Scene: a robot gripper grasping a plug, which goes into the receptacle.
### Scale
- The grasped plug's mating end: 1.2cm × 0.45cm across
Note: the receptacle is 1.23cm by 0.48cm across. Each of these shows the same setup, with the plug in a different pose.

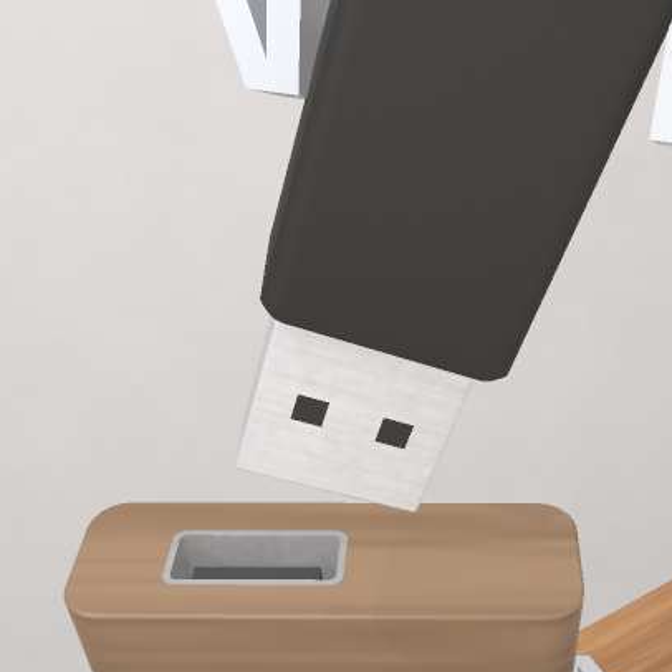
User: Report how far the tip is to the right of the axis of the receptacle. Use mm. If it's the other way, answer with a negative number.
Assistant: 5.8
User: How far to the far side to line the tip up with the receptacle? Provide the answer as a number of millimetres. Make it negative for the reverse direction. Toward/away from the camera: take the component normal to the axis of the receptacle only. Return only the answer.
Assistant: 4.5
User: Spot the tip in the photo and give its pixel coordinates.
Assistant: [327, 472]
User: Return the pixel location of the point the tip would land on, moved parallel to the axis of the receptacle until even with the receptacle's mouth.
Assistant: [340, 588]
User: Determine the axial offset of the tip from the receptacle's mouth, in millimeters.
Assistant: 10.8 mm

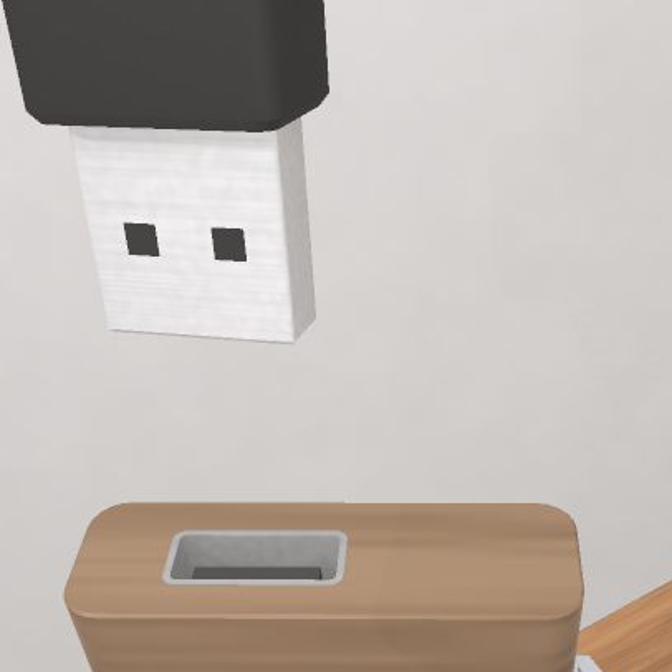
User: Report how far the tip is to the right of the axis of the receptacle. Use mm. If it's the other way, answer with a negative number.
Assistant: 0.0
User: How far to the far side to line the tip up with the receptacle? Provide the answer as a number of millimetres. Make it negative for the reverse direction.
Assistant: 0.0
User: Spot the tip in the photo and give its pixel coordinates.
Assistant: [213, 326]
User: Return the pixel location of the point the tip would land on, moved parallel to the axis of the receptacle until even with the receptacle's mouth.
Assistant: [256, 557]
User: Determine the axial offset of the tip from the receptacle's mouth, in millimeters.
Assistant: 19.6 mm

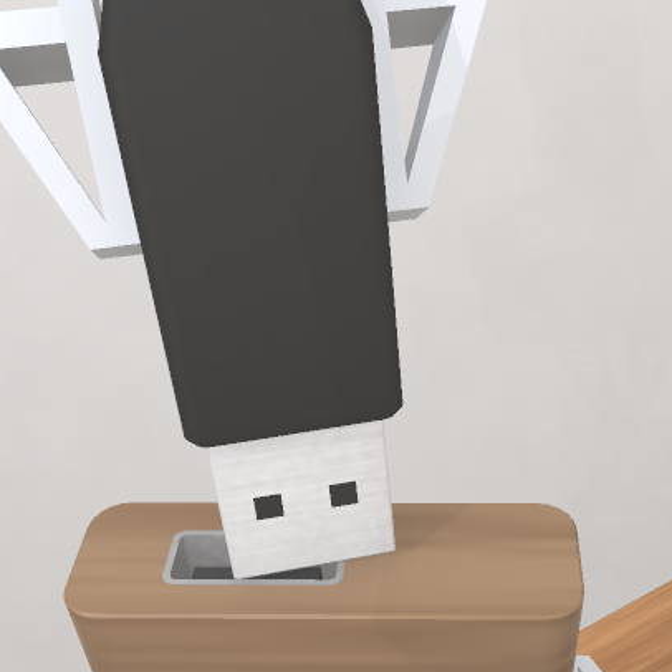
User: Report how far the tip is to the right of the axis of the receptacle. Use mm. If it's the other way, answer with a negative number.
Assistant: 4.2
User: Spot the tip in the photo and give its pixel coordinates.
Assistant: [312, 551]
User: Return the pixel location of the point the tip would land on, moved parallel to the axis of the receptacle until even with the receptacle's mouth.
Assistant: [313, 556]
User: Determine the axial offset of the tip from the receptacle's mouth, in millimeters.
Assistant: 0.5 mm

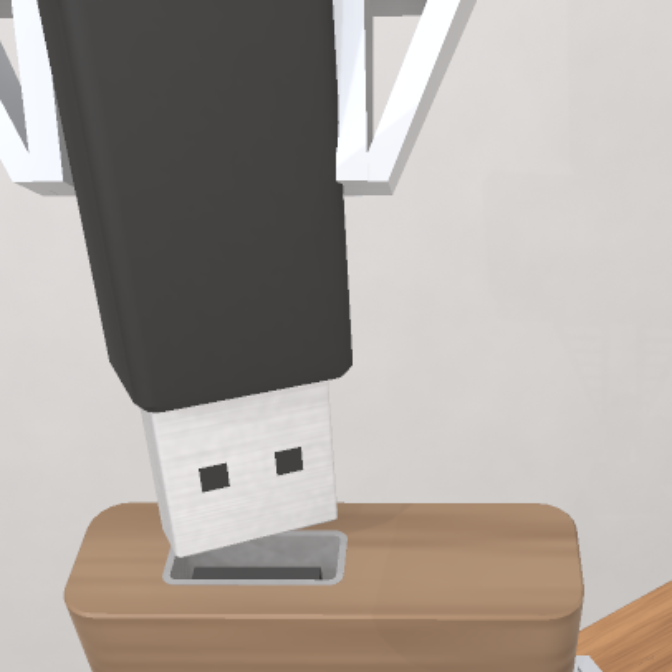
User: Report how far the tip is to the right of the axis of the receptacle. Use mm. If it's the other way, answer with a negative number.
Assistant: 0.0
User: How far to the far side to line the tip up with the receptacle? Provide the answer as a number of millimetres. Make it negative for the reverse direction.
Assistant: 0.1
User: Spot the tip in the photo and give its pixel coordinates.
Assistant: [251, 525]
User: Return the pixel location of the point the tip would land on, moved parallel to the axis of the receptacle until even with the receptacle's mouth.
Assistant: [257, 557]
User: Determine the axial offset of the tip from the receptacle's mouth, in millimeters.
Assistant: 3.2 mm

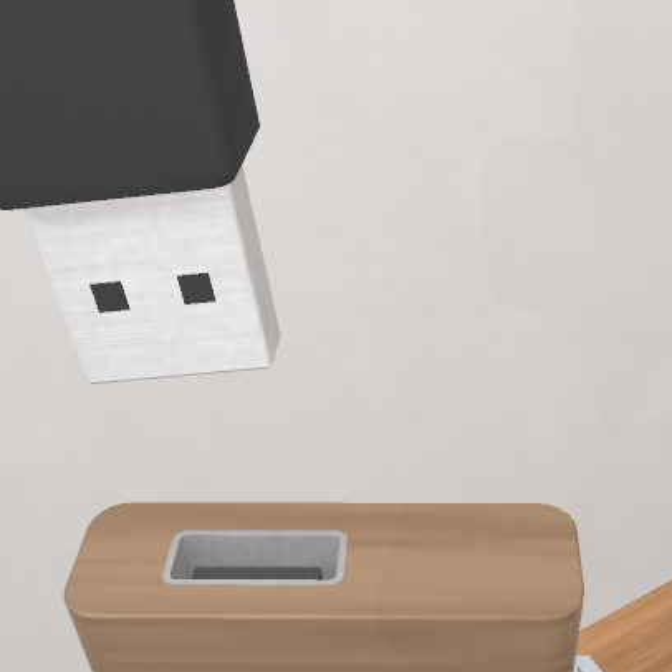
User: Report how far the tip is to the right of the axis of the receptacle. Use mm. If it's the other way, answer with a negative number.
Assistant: -2.1
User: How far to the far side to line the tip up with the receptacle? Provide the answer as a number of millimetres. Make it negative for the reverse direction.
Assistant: -1.8
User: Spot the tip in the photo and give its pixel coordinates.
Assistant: [186, 361]
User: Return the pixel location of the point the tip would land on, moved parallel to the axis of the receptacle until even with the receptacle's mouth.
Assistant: [226, 546]
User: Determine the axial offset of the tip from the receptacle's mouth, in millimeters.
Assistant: 16.4 mm

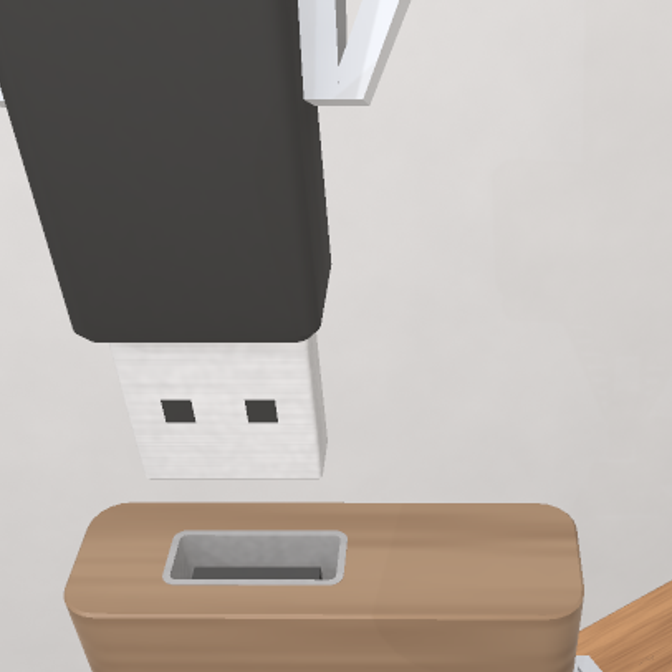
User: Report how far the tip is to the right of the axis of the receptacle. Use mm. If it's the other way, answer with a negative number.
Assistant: 0.0
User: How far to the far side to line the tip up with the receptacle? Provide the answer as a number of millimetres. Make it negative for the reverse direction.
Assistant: 0.0
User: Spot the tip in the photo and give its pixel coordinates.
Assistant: [238, 460]
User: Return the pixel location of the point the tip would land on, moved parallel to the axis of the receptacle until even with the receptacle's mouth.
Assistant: [256, 557]
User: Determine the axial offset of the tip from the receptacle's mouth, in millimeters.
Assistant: 9.2 mm
